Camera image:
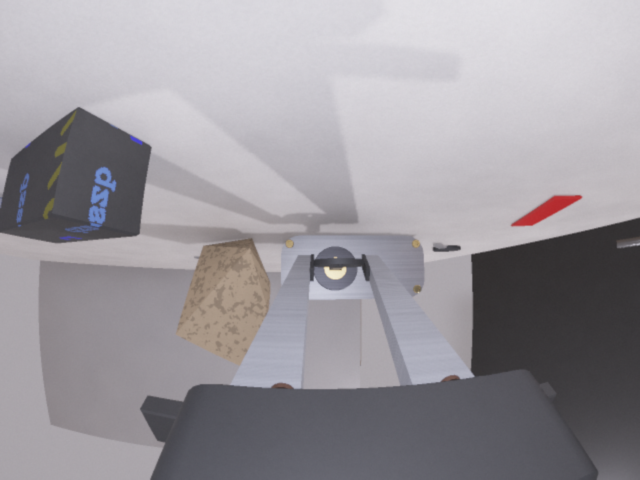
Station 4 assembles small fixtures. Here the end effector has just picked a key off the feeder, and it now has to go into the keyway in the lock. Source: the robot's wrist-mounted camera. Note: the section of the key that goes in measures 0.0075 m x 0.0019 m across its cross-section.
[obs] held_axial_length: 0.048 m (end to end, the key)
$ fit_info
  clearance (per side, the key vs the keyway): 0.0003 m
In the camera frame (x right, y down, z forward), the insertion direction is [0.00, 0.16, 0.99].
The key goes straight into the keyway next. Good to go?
Yes. It's lined up and straight, so guide it straight in.
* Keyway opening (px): (335, 268)
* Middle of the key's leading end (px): (335, 267)
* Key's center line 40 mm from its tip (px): (339, 262)
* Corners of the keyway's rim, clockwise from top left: (328, 266), (341, 266), (341, 270), (328, 270)
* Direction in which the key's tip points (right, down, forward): [0.00, 0.16, 0.99]

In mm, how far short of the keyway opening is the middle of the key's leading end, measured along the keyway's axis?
Can't tell exactly when looking along the axis: roughly 0 to 9 mm. A side view would help.
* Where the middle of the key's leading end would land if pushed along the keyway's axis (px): (335, 268)
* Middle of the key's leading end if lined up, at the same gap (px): (335, 268)
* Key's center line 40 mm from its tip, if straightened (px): (339, 262)
